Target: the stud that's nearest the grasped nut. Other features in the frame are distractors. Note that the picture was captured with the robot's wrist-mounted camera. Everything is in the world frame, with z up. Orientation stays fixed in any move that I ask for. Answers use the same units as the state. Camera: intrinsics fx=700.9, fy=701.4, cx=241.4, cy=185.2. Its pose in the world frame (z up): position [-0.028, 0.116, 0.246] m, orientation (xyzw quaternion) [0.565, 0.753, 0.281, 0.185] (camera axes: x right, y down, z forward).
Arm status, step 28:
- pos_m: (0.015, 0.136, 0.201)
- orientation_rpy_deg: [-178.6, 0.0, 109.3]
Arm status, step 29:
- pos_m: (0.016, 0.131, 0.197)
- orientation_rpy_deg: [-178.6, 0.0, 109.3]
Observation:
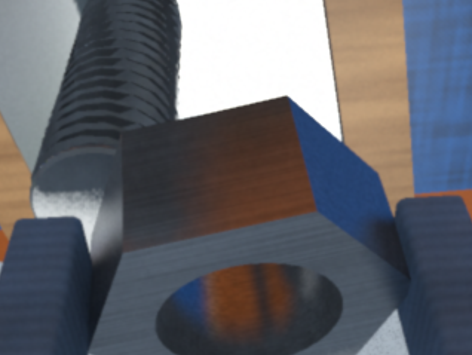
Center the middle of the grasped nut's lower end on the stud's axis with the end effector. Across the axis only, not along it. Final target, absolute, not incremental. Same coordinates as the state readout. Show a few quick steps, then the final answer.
Now at (0.016, 0.131, 0.197)
Move by (0.008, -0.012, 0.000)
x: 0.016 + 0.008 = 0.024
y: 0.131 - 0.012 = 0.119
z: 0.197 + 0.000 = 0.197
Final answer: (0.024, 0.119, 0.197)
